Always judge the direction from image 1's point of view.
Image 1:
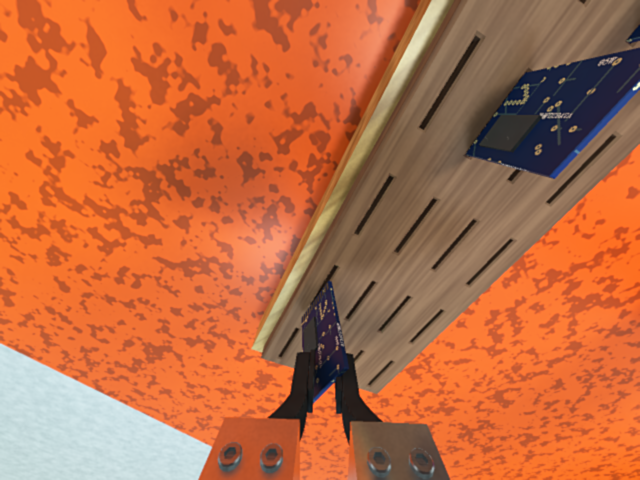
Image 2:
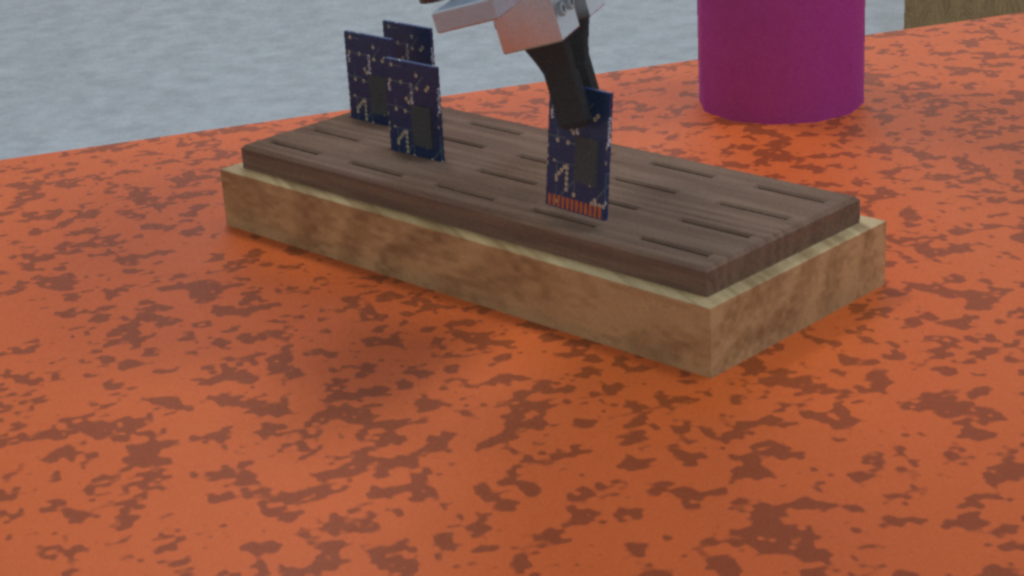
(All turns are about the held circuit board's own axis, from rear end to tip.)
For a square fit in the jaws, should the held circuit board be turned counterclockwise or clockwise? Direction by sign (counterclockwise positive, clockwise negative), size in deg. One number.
30
